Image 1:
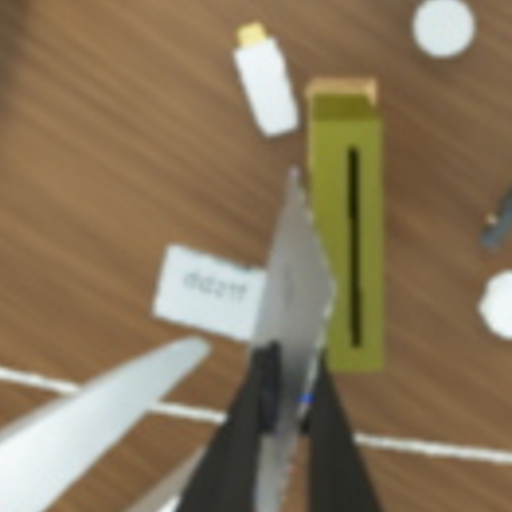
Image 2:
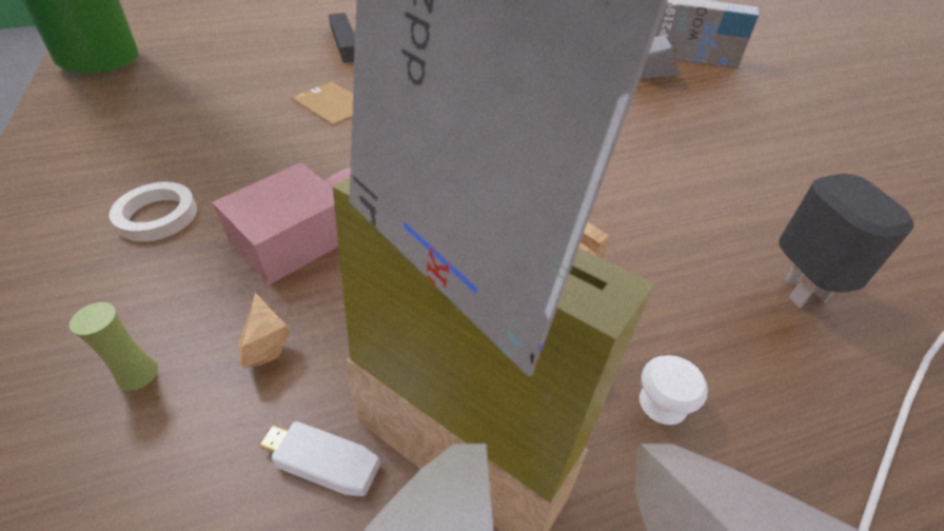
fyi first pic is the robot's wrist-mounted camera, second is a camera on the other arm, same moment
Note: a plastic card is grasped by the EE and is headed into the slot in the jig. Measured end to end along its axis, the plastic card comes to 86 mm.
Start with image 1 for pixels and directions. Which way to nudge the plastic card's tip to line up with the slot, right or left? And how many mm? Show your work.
Tip at [269, 264], slot at [354, 249]
Gap along the axis ≈ 3.0 mm
Pushed straight in, it lands at [270, 260]
Its miss has a component of 84.4 px left
Scale that way ≈ 3.73 px/mm
Offset = 84.4 / 3.73 = 22.6 mm
Answer: 22.6 mm right
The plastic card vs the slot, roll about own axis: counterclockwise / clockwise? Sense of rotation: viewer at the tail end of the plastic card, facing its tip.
Clockwise
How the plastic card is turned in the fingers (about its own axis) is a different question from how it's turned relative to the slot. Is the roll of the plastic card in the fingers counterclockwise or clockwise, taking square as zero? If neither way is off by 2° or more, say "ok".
Clockwise
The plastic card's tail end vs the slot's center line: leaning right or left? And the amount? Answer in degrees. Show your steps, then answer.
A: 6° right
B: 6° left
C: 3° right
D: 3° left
Tip at [269, 264]
50 mm back along its center line: [283, 344]
If it were straight, that would be at [259, 337]
The difference has a component of 23.6 px right
At about 4.74 px/mm, that's 23.6 / 4.74 = 5.0 mm
Its tail end leans asin(5.0 / 50) = 6° that way, so its tip points left
Answer: A
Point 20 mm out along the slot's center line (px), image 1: [358, 273]
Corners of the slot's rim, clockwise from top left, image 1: [347, 147], [358, 146], [361, 347], [351, 347]
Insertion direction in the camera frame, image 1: [-0.01, -0.22, 0.98]
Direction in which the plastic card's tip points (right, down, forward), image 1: [-0.11, -0.25, 0.96]
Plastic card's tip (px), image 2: [426, 275]
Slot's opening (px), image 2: [485, 227]
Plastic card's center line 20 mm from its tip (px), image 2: [441, 176]
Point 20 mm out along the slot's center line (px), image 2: [496, 141]
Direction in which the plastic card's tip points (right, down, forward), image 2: [-0.17, 0.79, 0.59]
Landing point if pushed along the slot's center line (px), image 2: [426, 287]
